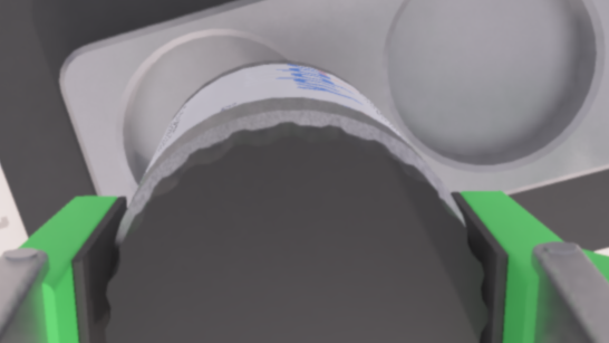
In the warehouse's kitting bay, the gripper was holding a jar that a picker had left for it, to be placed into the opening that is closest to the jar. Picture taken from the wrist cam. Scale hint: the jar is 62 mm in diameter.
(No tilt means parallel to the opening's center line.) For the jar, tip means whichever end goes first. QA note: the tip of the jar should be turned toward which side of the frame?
Right
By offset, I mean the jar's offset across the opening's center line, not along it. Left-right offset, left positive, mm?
-18 mm
